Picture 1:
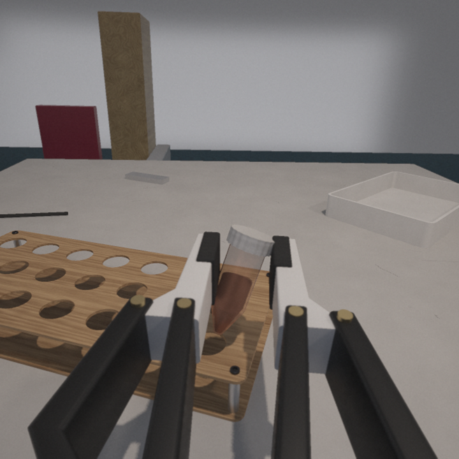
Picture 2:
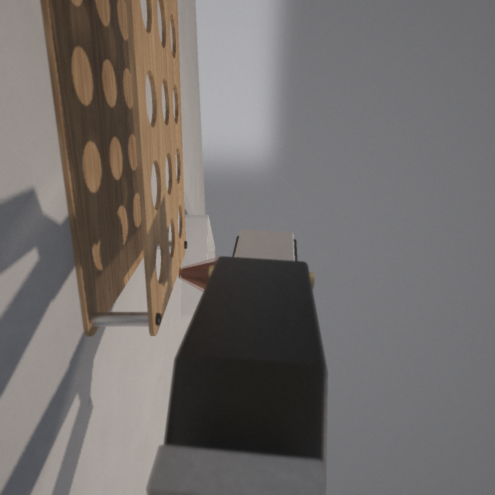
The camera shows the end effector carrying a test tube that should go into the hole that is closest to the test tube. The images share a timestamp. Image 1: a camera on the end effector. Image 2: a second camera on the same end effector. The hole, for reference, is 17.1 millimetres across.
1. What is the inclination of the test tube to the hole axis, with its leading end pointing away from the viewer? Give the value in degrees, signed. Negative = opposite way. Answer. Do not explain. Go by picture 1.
-11
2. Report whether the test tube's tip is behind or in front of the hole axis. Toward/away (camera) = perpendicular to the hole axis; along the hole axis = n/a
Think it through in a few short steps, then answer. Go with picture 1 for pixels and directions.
Picture 1: leading end at [217, 332], hole at [207, 342]
Picture 2: leading end at [179, 272], hole at [160, 260]
Let g be the gap along the axis, d the offset away from picture 1's camera, and s the offset to the right in picture 1
s ≈ 4.5 mm
In picture 1 it looks 4.1 mm out along the axis: 0.76 g + 0.65 d - 0.01 s = 4.1
In picture 2 it looks 6.9 mm out along the axis: 0.98 g + 0.14 d + 0.11 s = 6.9
Solving: g = 6.8 mm, d = -1.5 mm
Answer: In front
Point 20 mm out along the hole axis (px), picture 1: [208, 306]
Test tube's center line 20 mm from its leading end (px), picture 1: [232, 293]
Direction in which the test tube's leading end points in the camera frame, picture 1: [-0.32, 0.93, 0.19]
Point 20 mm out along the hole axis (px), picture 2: [215, 261]
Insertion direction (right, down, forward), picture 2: [-1.00, -0.01, -0.04]
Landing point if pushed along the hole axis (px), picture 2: [161, 272]
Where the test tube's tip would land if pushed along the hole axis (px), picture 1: [217, 344]
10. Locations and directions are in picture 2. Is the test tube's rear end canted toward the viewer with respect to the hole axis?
No
